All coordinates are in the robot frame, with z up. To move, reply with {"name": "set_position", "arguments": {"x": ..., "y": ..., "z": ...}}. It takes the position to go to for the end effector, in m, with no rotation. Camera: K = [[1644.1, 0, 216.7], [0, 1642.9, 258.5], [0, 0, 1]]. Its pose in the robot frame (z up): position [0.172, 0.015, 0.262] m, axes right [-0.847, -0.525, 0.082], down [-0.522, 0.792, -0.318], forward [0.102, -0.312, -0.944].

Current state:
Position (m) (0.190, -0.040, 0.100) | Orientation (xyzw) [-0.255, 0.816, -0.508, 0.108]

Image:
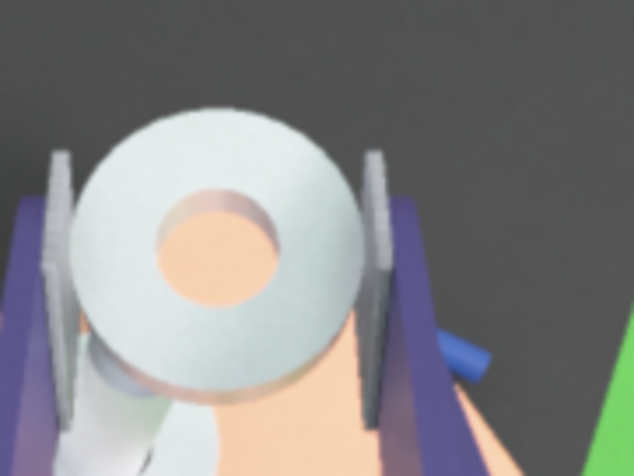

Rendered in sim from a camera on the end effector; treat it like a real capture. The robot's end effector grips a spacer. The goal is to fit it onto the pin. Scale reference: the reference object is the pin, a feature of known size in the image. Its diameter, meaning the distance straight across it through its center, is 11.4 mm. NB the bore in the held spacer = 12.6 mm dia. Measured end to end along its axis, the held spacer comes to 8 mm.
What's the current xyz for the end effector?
(0.190, -0.040, 0.100)
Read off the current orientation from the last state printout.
[-0.255, 0.816, -0.508, 0.108]
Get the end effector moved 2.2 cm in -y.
{"name": "set_position", "arguments": {"x": 0.190, "y": -0.062, "z": 0.100}}
